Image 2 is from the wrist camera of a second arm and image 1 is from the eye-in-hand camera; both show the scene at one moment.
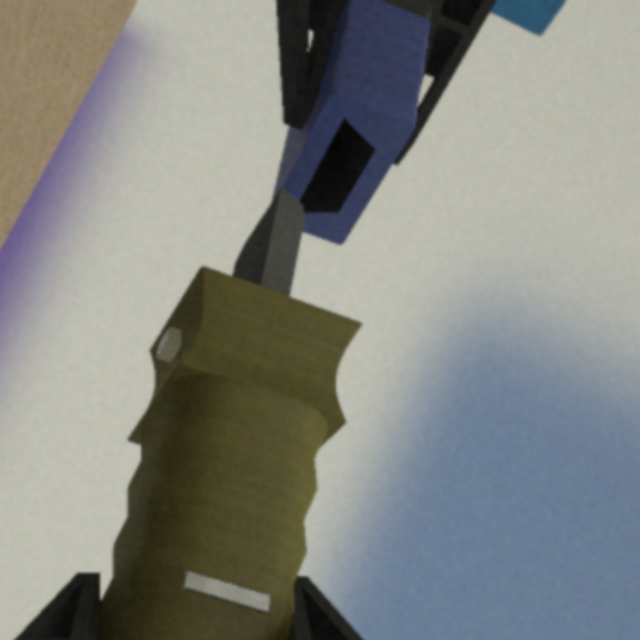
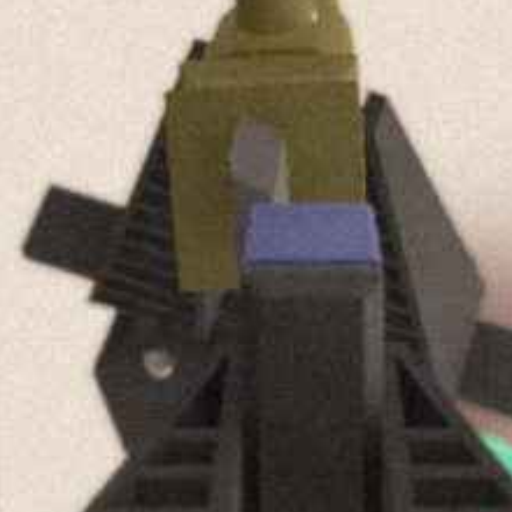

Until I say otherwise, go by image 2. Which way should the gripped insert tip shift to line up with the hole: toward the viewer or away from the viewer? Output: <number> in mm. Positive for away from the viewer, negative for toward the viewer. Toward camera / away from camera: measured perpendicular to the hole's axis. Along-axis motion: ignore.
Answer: +6.4
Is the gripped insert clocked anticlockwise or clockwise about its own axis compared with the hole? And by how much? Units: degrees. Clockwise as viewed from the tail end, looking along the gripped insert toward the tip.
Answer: clockwise, 3°
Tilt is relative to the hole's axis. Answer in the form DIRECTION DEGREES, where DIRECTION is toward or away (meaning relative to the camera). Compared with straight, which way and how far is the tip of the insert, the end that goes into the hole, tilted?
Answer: away 5
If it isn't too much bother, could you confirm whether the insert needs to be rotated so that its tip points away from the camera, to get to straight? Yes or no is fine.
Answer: No
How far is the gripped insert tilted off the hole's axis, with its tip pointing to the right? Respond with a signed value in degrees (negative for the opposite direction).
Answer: -1
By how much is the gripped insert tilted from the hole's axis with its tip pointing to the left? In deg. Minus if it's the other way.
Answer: +1
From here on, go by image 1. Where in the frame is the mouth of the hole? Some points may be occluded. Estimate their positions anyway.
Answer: (336, 174)
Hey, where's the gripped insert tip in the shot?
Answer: (275, 220)
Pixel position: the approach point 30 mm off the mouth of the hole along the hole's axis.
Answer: (299, 365)
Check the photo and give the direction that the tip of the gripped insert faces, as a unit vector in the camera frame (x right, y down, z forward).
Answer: [0.19, -0.87, 0.45]
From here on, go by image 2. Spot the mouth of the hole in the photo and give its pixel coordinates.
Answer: (311, 330)
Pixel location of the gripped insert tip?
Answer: (256, 246)
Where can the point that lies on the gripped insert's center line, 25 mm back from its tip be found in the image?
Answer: (270, 168)
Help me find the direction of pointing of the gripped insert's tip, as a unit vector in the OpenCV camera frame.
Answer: [-0.03, 0.27, -0.96]
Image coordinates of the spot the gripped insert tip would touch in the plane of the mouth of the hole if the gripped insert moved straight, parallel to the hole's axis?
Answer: (254, 259)
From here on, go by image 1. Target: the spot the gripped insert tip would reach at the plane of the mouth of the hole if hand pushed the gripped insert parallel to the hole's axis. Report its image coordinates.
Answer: (281, 195)
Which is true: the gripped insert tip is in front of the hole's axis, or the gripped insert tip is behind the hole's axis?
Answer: behind
